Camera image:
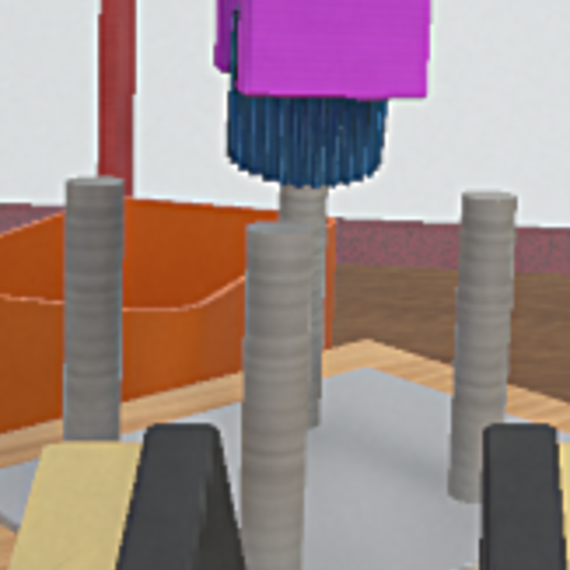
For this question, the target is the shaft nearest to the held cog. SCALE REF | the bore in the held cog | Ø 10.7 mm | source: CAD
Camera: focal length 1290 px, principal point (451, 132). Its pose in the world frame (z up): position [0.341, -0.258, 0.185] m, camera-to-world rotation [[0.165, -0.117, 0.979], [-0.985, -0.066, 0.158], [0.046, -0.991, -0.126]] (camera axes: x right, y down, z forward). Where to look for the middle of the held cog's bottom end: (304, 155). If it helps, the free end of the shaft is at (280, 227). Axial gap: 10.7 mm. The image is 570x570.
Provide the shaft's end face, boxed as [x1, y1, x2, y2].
[246, 221, 313, 234]
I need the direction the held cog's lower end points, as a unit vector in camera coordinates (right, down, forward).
[-0.12, 0.92, 0.38]
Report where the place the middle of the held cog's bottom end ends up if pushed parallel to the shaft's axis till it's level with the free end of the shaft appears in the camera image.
(301, 222)
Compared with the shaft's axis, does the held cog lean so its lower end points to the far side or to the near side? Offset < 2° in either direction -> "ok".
Far side
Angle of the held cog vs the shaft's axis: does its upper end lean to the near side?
Yes
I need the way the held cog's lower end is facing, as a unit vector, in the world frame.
[0.24, 0.12, -0.96]
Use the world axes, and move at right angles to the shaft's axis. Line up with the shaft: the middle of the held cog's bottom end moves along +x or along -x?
-x
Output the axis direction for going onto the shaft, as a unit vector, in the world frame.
[0.00, 0.00, -1.00]
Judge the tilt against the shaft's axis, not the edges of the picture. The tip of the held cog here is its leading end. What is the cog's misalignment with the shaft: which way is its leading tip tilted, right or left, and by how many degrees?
Left, 3 degrees
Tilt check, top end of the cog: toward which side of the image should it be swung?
Left
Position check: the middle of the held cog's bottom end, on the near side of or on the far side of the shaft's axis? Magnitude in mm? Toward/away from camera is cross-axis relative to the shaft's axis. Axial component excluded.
Unclear from this view: probably between 2.0 mm to the far side and 14.0 mm to the far side. I'd look again from closer, or from another side.
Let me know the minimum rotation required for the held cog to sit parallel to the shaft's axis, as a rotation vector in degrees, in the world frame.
[-7, 14, 0]
